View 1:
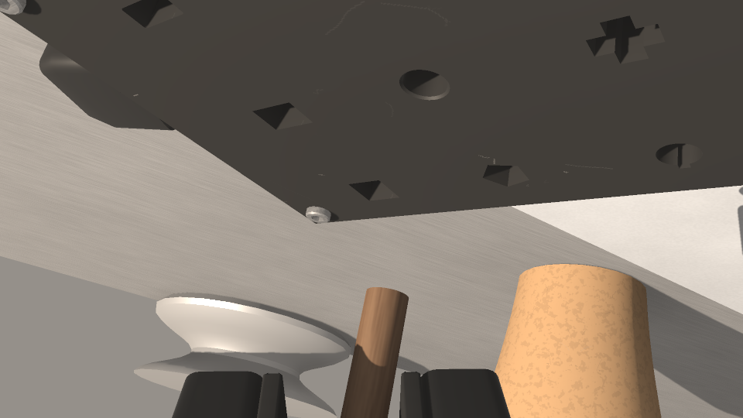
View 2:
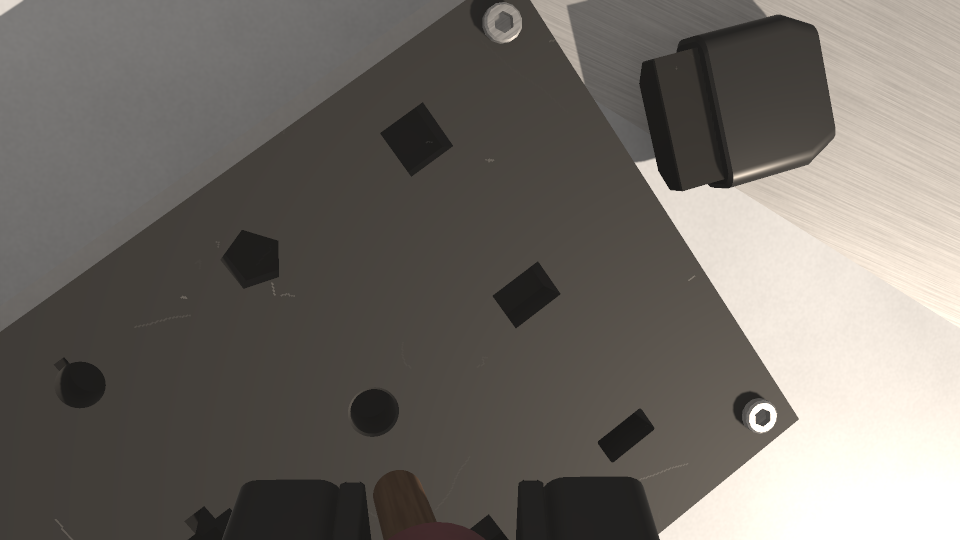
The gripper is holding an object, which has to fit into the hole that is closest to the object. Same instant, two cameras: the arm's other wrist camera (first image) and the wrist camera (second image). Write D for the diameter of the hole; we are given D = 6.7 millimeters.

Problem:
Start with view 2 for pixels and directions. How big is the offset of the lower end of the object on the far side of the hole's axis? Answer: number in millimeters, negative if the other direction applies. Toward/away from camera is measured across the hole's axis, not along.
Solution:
0

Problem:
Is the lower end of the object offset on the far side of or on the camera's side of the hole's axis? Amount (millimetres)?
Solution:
0 mm

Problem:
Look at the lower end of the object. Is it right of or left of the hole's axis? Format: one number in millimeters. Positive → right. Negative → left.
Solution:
-1
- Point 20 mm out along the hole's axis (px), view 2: [390, 457]
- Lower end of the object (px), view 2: [398, 493]
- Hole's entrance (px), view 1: [424, 85]
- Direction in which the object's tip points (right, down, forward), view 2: [-0.22, -0.12, 0.97]
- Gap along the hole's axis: 32 mm
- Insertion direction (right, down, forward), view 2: [-0.22, -0.12, 0.97]
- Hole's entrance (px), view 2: [373, 412]
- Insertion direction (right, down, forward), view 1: [0.19, -0.90, 0.39]
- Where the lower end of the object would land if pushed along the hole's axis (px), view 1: [428, 86]

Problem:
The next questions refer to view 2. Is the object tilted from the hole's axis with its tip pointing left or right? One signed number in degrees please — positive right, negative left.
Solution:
0
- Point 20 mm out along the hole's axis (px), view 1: [400, 208]

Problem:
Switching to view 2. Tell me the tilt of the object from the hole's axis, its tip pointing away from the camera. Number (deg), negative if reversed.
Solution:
0
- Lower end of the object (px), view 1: [387, 294]
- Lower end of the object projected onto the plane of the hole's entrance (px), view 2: [369, 411]
